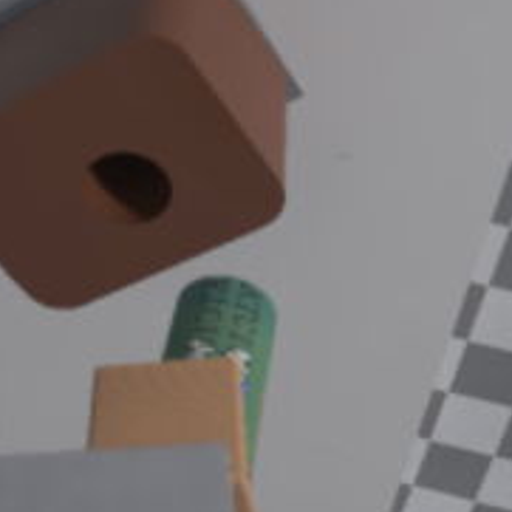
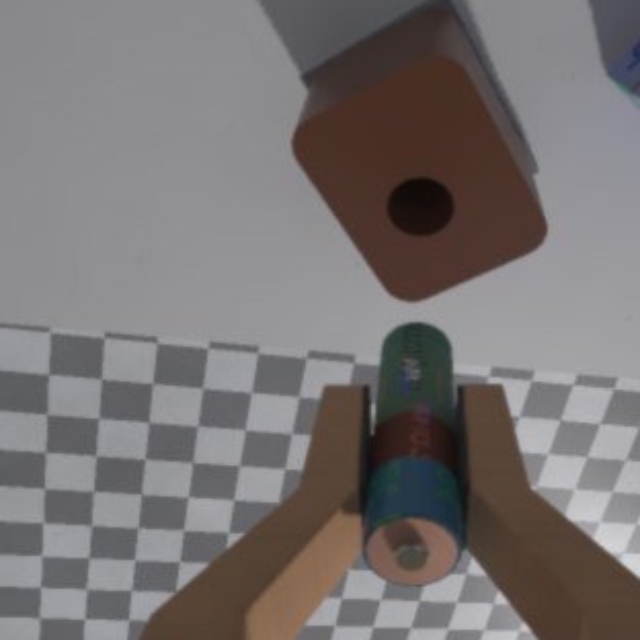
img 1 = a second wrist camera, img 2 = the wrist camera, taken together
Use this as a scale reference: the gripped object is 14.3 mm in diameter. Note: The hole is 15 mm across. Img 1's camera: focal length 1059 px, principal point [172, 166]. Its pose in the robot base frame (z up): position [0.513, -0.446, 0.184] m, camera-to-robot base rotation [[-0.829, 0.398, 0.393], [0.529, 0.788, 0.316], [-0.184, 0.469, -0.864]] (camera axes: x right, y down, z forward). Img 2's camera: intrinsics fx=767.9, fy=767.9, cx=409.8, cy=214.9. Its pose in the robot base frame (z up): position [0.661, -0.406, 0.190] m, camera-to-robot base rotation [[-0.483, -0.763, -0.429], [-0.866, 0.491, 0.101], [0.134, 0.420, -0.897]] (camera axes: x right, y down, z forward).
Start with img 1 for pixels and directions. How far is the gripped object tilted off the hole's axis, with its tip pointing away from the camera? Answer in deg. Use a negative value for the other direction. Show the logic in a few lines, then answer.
If it were straight, the gripped object would be seen about 44° from end-on
It's seen about 46° from end-on
Its tail end leans 46 - 44 = 2° farther from the camera, so its tip points closer to the camera
=> -2
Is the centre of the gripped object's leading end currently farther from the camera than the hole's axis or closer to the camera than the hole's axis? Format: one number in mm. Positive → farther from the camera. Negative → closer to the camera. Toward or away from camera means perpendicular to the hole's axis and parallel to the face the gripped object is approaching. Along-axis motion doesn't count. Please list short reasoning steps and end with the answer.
Img 1: tip at [226, 310], hole at [127, 189]
Img 2: tip at [416, 351], hole at [420, 207]
Let g be the gap along the axis, d the offset away from img 1's camera, and s the offset to the right in img 1
s ≈ 17.6 mm
In img 1 it looks 13.9 mm out along the axis: 0.62 g + 0.78 d - 0.06 s = 13.9
In img 2 it looks -0.9 mm across the axis (right is positive): -0.98 d - 0.2 s = -0.9
Solving: g = 27.5 mm, d = -2.7 mm
=> -2.7
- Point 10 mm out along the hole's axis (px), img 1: [118, 228]
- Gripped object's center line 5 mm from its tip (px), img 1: [221, 336]
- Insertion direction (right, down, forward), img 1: [0.09, -0.59, 0.80]
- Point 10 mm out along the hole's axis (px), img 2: [420, 230]
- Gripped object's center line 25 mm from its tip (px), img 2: [414, 434]
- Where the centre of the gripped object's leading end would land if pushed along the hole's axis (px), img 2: [417, 274]
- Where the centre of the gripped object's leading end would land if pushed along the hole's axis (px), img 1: [235, 191]
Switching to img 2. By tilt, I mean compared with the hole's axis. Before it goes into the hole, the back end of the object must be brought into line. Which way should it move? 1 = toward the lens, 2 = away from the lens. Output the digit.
2
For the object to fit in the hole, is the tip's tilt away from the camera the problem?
Yes
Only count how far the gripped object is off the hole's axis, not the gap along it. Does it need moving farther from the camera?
No.
